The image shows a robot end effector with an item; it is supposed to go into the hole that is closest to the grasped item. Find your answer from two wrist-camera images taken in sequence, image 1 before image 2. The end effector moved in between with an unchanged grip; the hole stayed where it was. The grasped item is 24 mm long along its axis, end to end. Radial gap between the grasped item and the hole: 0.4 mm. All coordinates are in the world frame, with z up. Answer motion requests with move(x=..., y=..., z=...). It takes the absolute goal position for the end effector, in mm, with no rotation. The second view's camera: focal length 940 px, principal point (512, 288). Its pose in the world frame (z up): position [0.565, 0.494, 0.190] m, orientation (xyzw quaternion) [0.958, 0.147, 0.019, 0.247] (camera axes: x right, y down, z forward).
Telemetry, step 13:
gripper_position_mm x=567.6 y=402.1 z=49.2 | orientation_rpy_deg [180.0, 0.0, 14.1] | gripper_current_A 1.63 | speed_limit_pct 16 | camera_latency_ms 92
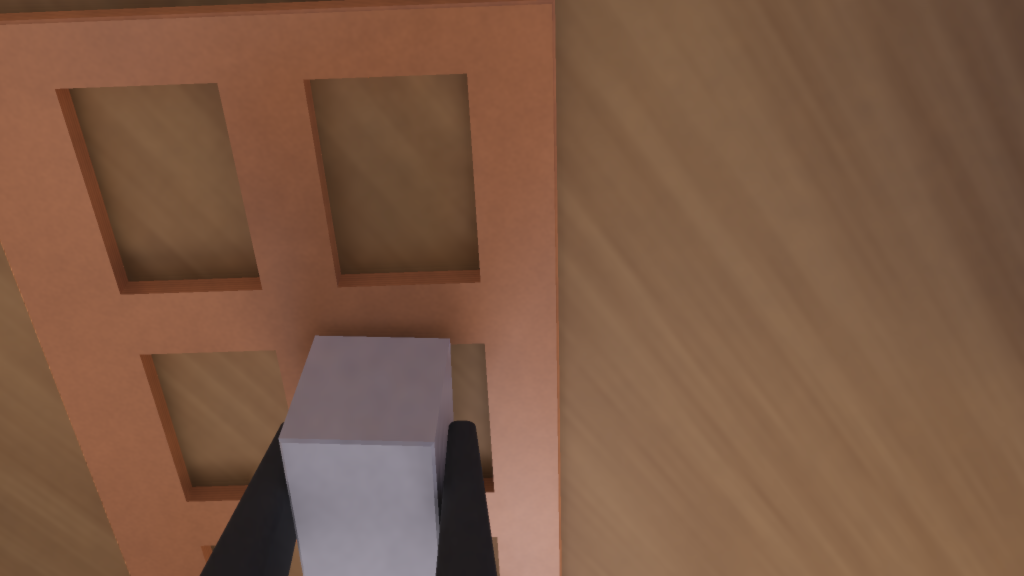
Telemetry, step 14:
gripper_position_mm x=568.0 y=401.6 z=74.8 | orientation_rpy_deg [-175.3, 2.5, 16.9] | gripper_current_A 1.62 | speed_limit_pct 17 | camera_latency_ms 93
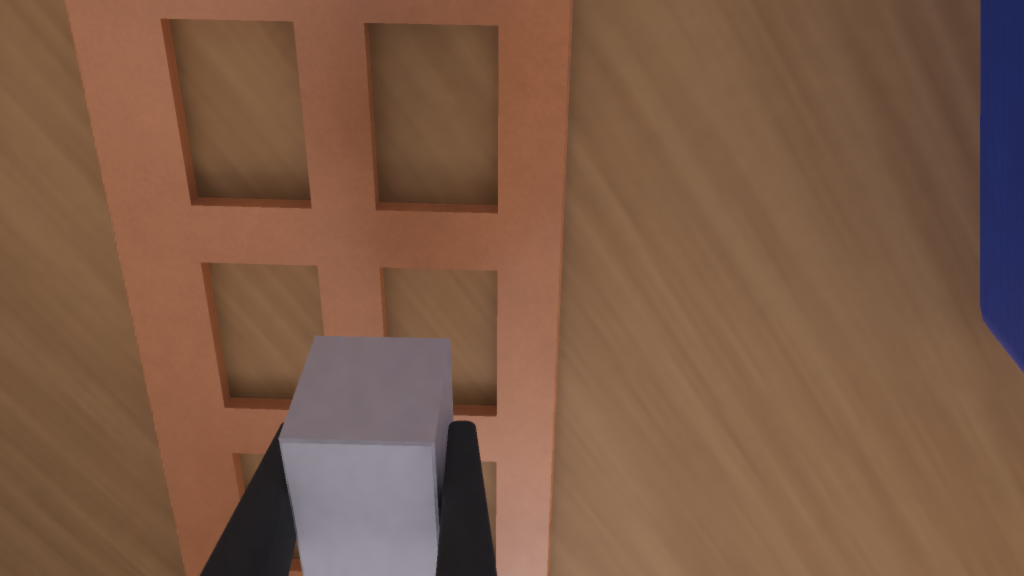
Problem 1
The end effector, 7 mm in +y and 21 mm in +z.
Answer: move(x=568.0, y=408.6, z=95.8)

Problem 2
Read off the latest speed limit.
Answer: 17%

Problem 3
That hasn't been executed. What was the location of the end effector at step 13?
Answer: x=567.6 y=402.1 z=49.2

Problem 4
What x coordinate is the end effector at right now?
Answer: 568.0 mm
